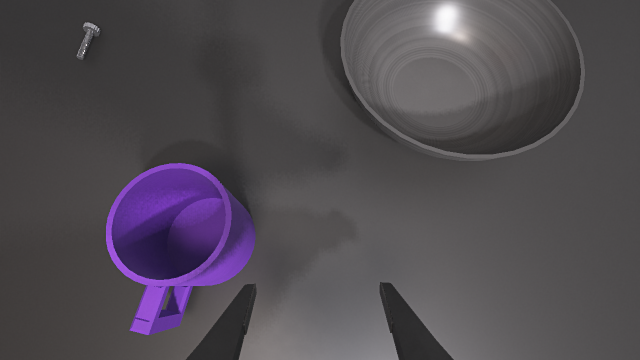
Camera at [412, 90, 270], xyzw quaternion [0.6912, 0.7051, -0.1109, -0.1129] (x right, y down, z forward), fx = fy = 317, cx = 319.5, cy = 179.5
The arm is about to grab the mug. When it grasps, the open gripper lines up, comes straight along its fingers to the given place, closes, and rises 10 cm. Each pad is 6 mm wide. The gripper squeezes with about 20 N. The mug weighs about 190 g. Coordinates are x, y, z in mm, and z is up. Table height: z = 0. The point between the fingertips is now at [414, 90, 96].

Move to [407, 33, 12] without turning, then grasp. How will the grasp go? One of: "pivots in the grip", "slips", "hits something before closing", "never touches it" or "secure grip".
hits something before closing
